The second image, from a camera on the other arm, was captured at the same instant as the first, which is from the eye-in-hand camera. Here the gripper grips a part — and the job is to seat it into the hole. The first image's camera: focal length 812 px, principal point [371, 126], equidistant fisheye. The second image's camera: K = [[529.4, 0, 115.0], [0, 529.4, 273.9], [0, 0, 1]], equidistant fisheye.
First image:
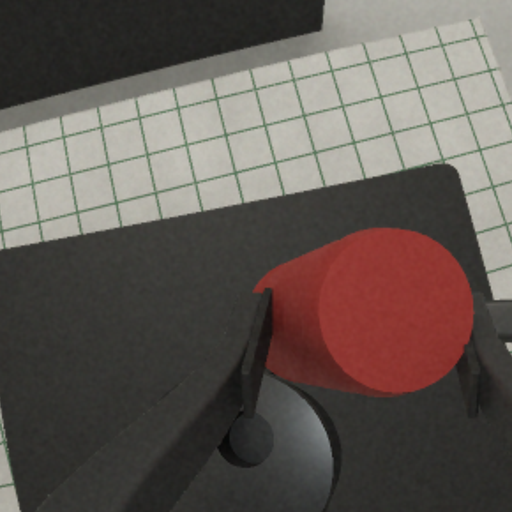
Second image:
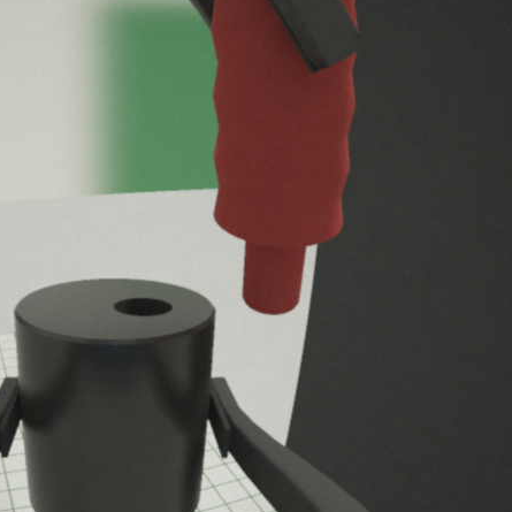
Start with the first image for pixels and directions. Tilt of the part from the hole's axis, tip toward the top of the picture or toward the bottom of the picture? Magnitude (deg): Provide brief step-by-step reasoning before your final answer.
Tip at [286, 323]
50 mm back along its center line: [358, 315]
If it were straight, that would be at [257, 283]
The difference has a component of 27.9 px toward the bottom of the picture
At about 6.49 px/mm, that's 27.9 / 6.49 = 4.3 mm
Its back end leans asin(4.3 / 50) = 5° that way, so its tip points toward the top of the picture
So: up, 5°
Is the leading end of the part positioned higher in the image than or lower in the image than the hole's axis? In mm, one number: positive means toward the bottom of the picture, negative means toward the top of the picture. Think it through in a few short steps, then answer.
Tip at [286, 323], hole at [244, 439]
Gap along the axis ≈ 4.4 mm
Pushed straight in, it lands at [288, 325]
Its miss has a component of 114.6 px toward the top of the picture
Scale that way ≈ 4.6 px/mm
Offset = 114.6 / 4.6 = 24.9 mm
So: -24.9
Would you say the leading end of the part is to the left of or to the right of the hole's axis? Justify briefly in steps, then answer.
Tip at [286, 323], hole at [244, 439]
Gap along the axis ≈ 4.4 mm
Pushed straight in, it lands at [288, 325]
Its miss has a component of 41.2 px right
Scale that way ≈ 4.64 px/mm
Offset = 41.2 / 4.64 = 8.9 mm
So: right
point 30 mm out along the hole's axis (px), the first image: [221, 442]
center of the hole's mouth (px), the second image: [142, 306]
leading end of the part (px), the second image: [270, 298]
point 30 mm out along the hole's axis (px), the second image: [144, 162]
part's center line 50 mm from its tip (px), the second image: [284, 38]
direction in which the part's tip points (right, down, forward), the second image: [0.08, 0.84, 0.54]
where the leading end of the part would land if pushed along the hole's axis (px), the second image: [268, 319]
